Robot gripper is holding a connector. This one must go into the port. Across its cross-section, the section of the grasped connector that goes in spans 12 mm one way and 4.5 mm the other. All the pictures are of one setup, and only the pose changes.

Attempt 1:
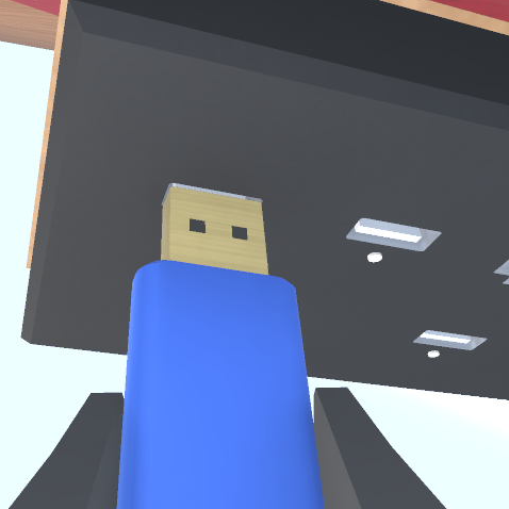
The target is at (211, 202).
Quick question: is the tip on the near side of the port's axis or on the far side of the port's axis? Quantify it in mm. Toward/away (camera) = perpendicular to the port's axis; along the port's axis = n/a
0 mm

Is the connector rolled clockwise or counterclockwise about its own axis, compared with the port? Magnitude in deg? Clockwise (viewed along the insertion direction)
0.0 deg

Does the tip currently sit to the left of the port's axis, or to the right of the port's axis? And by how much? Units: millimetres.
0 mm

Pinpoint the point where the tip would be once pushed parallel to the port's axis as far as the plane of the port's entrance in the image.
(211, 202)

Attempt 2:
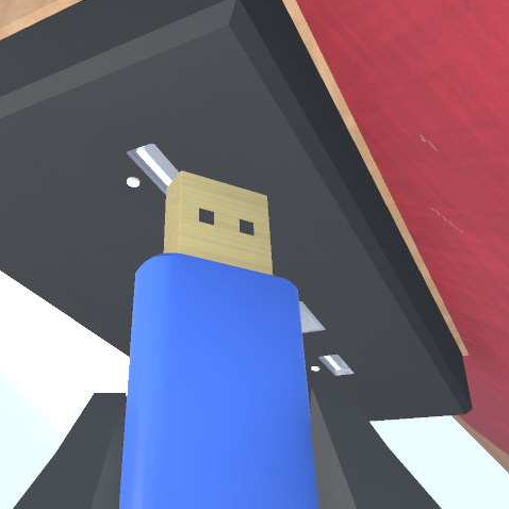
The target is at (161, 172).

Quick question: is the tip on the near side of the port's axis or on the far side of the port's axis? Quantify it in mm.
12 mm to the near side

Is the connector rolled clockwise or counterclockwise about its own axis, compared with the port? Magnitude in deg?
34.2 deg counterclockwise

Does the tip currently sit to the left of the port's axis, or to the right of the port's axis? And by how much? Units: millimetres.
8 mm right

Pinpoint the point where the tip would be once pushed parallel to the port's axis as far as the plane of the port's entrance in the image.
(222, 125)

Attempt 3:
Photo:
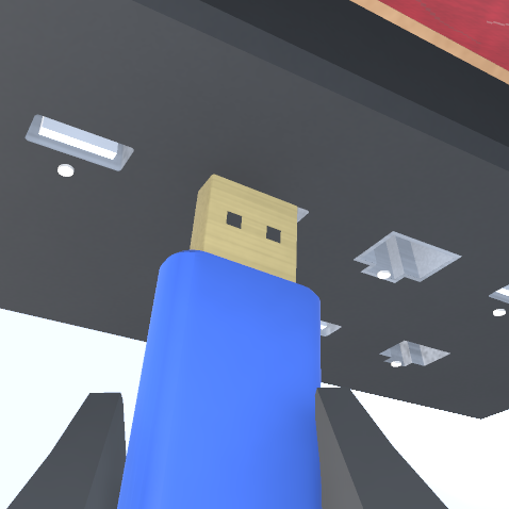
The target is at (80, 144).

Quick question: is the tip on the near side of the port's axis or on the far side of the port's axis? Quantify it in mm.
5 mm to the far side

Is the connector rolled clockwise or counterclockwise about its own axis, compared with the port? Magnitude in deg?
3.3 deg counterclockwise

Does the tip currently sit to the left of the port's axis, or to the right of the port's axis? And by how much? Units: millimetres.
21 mm right

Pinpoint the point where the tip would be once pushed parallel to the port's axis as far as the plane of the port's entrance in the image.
(246, 179)

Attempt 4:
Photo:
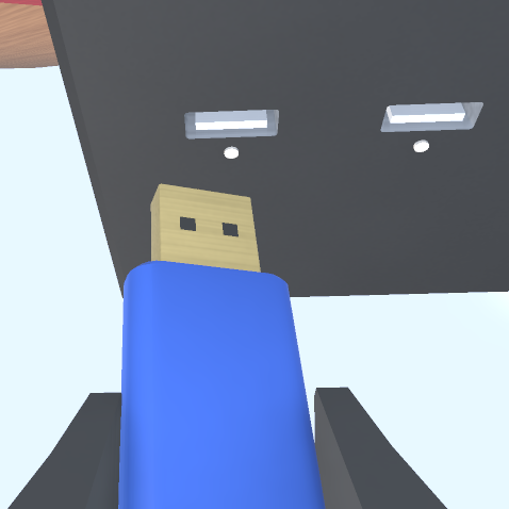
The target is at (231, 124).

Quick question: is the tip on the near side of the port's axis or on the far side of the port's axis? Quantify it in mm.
3 mm to the far side

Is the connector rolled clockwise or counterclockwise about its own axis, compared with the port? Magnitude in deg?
19.7 deg clockwise

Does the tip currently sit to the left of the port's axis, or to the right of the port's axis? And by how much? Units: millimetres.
4 mm left

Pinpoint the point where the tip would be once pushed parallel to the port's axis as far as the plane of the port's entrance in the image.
(199, 143)

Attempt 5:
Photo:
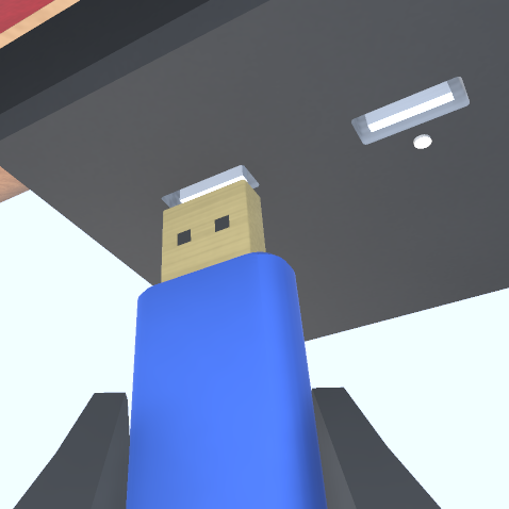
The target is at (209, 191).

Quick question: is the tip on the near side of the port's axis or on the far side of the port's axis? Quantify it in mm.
0 mm

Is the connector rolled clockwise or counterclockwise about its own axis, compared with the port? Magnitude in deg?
0.0 deg

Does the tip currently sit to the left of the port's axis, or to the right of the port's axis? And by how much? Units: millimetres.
0 mm

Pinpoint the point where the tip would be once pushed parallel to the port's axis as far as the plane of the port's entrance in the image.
(210, 191)

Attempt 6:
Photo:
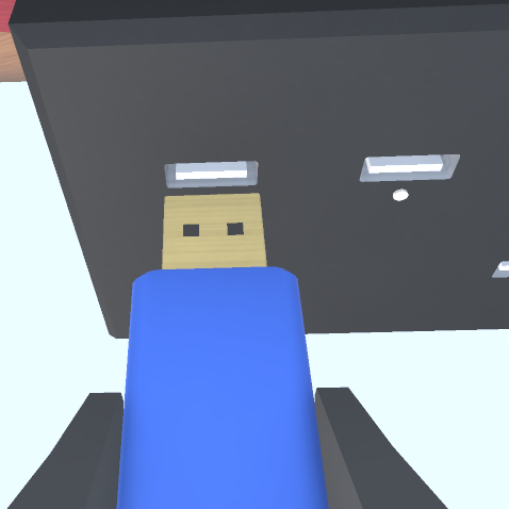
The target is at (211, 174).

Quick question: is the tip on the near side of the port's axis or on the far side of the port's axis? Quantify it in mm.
0 mm

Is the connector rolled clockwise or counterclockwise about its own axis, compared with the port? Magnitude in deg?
0.0 deg

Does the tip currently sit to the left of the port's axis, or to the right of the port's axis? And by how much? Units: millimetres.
0 mm

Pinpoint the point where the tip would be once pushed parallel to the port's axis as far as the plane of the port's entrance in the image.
(211, 174)
